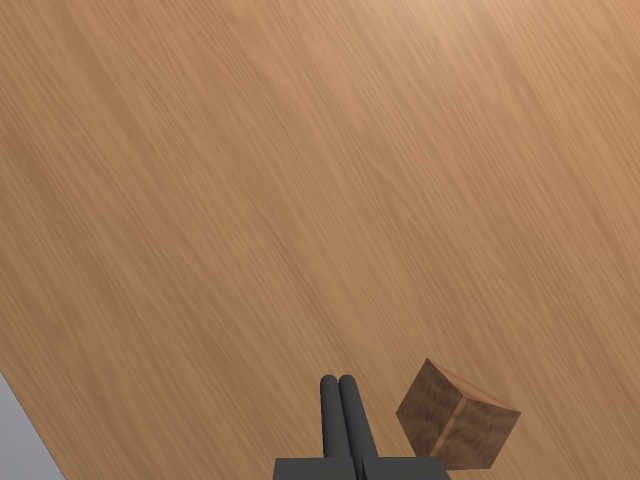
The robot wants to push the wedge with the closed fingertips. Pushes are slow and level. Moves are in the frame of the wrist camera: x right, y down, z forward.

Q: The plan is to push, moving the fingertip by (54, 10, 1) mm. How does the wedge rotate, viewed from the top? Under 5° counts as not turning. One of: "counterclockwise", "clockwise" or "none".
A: clockwise

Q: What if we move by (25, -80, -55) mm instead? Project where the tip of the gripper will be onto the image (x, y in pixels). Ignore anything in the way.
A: (451, 143)

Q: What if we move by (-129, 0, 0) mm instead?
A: (4, 385)
